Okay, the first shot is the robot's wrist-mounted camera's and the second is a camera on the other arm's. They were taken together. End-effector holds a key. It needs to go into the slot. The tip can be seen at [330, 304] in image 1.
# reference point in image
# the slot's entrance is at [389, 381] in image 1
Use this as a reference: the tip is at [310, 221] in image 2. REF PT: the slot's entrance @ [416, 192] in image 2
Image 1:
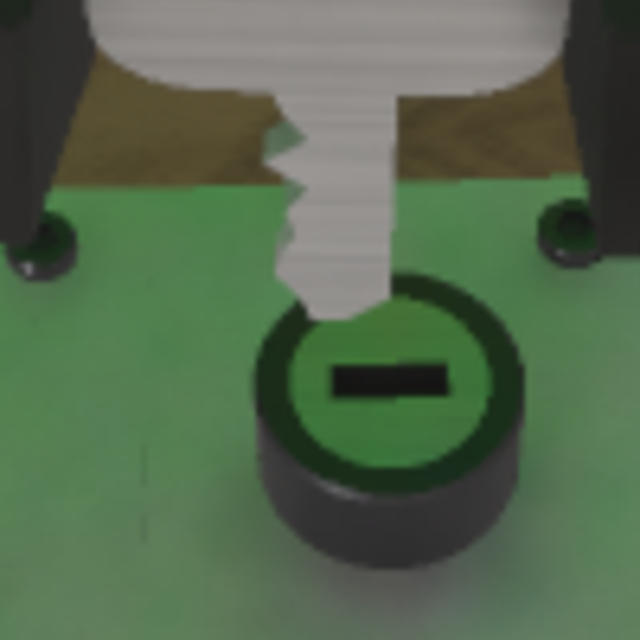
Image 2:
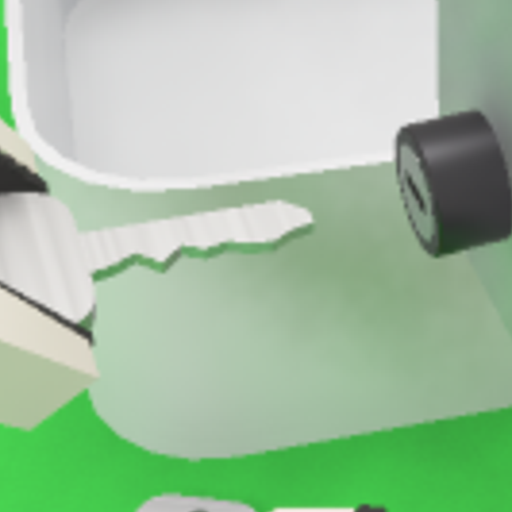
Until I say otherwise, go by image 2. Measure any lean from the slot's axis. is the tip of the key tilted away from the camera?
yes
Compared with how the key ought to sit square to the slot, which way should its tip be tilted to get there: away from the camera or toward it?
Toward it
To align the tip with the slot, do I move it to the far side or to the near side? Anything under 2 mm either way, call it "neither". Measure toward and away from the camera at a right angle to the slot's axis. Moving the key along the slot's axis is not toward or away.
far side
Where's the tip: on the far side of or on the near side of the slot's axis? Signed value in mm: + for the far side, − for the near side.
-5.0
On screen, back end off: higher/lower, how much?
Higher, 4°
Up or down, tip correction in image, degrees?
Up 4°
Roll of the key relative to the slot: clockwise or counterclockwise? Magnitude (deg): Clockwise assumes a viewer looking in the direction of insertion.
clockwise, 3 degrees
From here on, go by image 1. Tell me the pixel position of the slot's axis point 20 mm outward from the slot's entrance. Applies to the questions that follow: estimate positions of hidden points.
[392, 214]
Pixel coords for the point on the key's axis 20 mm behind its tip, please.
[328, 139]
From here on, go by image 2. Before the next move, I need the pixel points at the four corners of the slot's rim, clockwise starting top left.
[406, 166], [426, 204], [426, 219], [406, 181]
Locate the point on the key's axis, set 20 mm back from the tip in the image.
[146, 249]
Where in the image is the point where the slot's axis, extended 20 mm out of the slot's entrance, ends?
[265, 229]
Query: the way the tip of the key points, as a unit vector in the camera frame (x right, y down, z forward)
[0.89, -0.19, 0.41]
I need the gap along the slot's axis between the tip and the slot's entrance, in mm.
15.1 mm
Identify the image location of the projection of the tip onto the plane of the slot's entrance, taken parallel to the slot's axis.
[425, 193]
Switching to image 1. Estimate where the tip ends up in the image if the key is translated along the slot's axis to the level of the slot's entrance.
[332, 425]
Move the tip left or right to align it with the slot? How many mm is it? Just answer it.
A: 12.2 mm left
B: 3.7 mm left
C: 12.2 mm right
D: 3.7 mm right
D
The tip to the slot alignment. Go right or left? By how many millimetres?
right, 3.7 mm
